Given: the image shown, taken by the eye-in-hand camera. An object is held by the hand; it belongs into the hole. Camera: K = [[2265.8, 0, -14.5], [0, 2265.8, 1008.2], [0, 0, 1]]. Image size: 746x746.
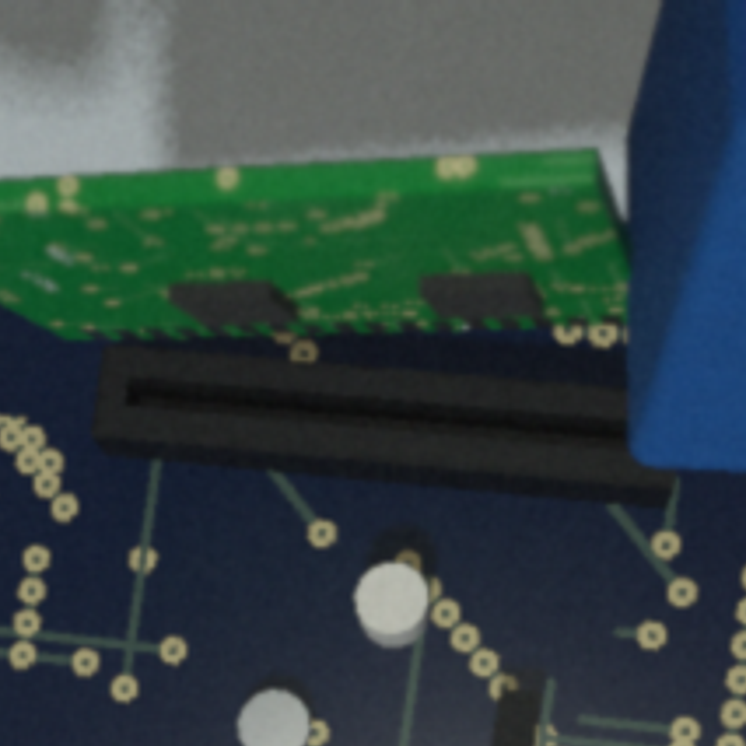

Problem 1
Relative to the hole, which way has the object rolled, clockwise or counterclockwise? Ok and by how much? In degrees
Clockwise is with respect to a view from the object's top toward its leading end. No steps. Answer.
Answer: counterclockwise, 5°
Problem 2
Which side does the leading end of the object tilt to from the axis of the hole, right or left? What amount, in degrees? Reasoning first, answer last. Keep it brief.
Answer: Leading end at [348, 320]
30 mm back along its center line: [235, 218]
If it were straight, that would be at [313, 145]
The difference has a component of 79.3 px left
At about 20.18 px/mm, that's 79.3 / 20.18 = 3.9 mm
Its top leans asin(3.9 / 30) = 7° that way, so its leading end points right
Answer: right, 7°
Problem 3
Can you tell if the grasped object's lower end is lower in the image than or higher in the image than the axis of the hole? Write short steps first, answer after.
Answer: Leading end at [348, 320], hole at [381, 413]
Gap along the axis ≈ 20.2 mm
Pushed straight in, it lands at [364, 402]
Its miss has a component of 12.0 px up in the image
Scale that way ≈ 14.07 px/mm
Offset = 12.0 / 14.07 = 0.9 mm
Answer: higher
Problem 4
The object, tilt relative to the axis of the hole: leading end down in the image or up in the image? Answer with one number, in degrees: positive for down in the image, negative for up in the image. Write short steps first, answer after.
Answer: Leading end at [348, 320]
30 mm back along its center line: [235, 218]
If it were straight, that would be at [313, 145]
The difference has a component of 64.7 px down in the image
At about 20.09 px/mm, that's 64.7 / 20.09 = 3.2 mm
Its top leans asin(3.2 / 30) = 6° that way, so its leading end points up in the image
Answer: -6
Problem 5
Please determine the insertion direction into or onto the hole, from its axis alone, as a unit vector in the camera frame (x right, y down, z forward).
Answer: [0.21, -0.01, 0.98]
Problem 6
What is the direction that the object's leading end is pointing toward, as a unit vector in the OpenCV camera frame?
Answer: [0.34, -0.11, 0.93]
